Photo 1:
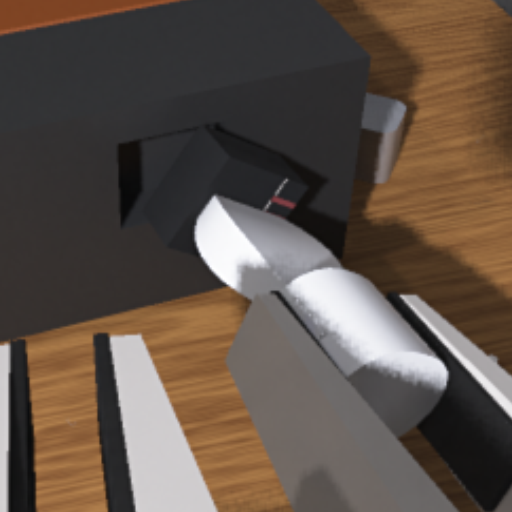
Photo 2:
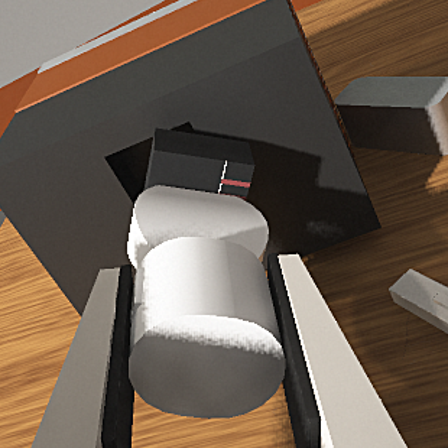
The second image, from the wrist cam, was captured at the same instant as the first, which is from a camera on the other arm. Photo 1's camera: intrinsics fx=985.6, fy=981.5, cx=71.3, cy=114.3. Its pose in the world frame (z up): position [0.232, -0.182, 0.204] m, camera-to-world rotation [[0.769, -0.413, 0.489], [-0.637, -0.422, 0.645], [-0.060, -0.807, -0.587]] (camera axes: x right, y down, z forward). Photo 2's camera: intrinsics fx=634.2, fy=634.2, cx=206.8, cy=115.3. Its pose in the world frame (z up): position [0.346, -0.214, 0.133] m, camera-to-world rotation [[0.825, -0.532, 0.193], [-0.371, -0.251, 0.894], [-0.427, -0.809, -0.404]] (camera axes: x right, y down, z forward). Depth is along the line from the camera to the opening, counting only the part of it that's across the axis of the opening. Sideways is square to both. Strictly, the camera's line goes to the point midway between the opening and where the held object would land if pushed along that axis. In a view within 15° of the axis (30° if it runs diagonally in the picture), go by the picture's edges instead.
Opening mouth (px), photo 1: [172, 176]
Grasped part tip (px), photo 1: [209, 180]
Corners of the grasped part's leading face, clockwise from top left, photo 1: [200, 124], [273, 153], [217, 231], [143, 207]
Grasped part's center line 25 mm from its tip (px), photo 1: [259, 243]
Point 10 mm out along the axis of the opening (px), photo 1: [186, 202]
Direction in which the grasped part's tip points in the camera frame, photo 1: [-0.34, -0.51, 0.79]
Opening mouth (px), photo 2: [167, 176]
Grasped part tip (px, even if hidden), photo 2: [193, 174]
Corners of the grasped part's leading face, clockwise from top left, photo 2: [157, 128], [245, 142], [227, 217], [143, 205]
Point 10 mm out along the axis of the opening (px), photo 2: [165, 196]
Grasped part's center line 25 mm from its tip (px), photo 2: [196, 222]
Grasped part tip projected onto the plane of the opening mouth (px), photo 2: [193, 167]
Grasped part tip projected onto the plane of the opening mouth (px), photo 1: [203, 170]

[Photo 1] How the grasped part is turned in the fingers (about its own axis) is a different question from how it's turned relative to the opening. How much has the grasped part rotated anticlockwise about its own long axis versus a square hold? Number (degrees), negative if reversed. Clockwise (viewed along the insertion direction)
-14

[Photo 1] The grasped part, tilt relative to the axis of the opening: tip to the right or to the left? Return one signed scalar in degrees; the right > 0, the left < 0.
-5

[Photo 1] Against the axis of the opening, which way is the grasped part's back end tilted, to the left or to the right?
Right
